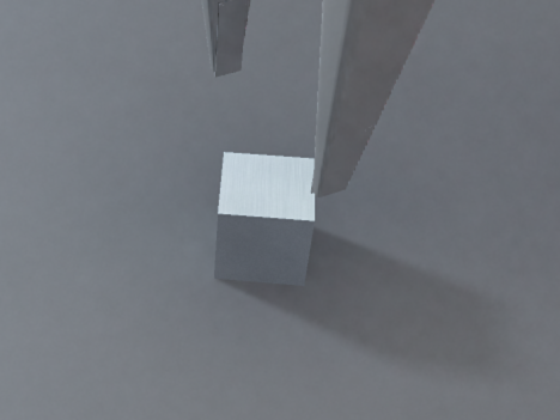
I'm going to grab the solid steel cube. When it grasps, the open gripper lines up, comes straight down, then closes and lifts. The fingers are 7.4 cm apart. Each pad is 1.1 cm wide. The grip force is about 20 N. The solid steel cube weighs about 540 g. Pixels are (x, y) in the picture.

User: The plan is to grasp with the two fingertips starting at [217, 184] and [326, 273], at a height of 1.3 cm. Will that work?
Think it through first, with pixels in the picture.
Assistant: Way in: clear.
The fingers overlap it by 2.8 cm from their tips.
Width at the pads: 5.7 cm
Once gripped, the pads press on it head-on.
Weight: about 540 g
Center of mass: [263, 218], 0.4 cm horizontally from the middle of where it's gripped
The pads can hold that.
Answer: Yes.
